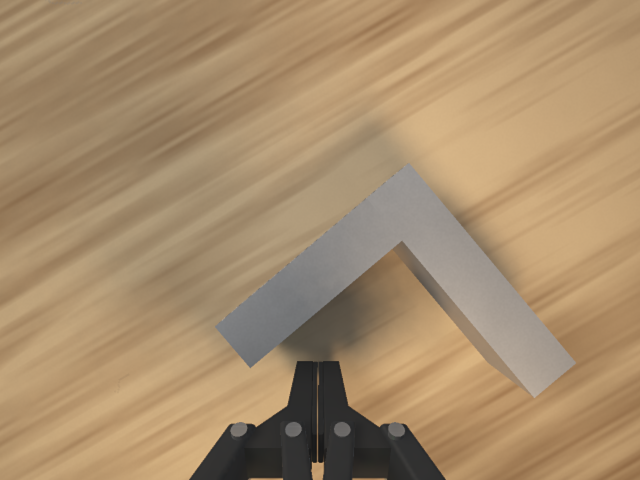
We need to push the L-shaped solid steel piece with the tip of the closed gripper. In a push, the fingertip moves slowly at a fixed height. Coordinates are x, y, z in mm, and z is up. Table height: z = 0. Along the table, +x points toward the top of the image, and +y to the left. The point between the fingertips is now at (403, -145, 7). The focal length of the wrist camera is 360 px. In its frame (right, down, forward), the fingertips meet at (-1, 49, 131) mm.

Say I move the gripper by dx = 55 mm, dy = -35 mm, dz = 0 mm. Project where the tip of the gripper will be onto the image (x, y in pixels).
(415, 222)

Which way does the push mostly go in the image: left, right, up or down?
up

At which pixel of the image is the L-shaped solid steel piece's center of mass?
(391, 276)

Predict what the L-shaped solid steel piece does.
It slides along with almost no turn.

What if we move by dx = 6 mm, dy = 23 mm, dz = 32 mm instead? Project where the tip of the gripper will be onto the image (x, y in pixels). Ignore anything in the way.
(233, 399)
